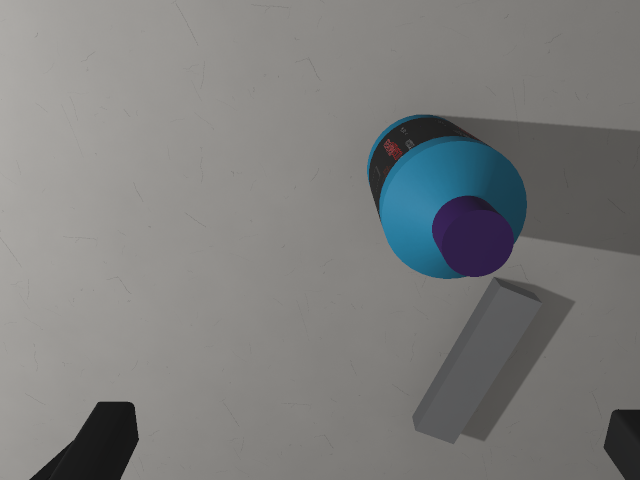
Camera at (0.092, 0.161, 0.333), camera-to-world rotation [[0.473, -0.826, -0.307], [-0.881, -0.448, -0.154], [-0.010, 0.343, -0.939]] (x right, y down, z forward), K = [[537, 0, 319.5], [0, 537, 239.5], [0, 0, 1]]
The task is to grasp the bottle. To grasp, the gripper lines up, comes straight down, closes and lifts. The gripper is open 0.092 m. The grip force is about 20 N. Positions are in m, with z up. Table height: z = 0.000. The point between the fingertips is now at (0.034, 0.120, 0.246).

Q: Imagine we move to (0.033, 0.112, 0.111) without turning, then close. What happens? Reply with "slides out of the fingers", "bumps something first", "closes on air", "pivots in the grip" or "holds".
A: bumps something first
